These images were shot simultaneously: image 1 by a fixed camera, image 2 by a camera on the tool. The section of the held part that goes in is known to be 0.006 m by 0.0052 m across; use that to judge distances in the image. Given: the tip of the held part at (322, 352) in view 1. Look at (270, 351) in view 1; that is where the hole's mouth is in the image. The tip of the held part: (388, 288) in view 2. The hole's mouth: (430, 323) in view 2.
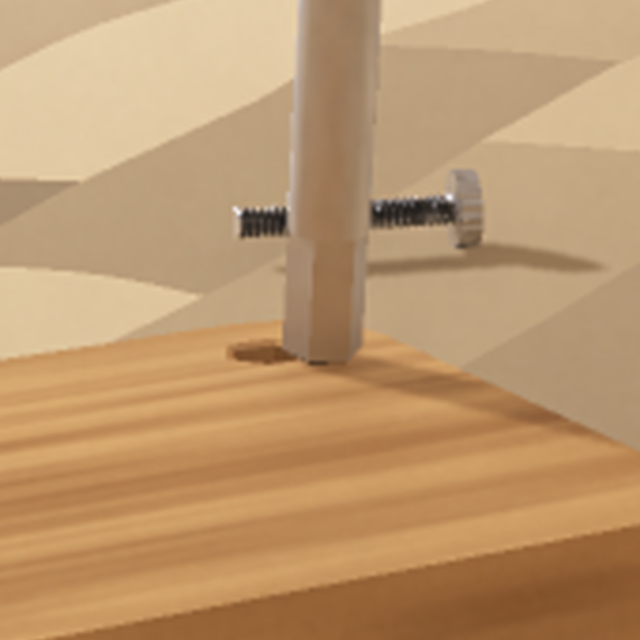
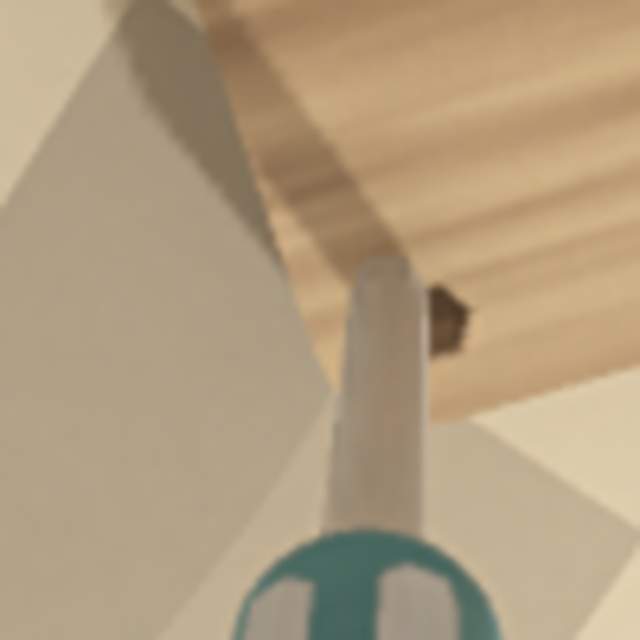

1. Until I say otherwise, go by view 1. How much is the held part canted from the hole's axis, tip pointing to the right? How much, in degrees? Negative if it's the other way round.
-4
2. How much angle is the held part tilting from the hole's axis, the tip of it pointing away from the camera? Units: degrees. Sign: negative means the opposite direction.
8
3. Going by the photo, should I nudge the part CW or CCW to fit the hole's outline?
Nudge it 18° CCW.
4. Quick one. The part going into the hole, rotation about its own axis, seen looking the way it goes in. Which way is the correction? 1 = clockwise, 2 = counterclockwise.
2
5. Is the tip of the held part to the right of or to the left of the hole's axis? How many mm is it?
right, 3.8 mm
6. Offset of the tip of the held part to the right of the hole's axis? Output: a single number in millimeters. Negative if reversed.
3.8
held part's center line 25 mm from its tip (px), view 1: (338, 34)
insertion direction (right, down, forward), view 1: [-0.01, 0.97, 0.23]
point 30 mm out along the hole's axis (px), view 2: (446, 483)
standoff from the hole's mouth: 0.5 mm
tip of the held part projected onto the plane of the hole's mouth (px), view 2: (388, 286)
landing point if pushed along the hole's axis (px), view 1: (322, 359)
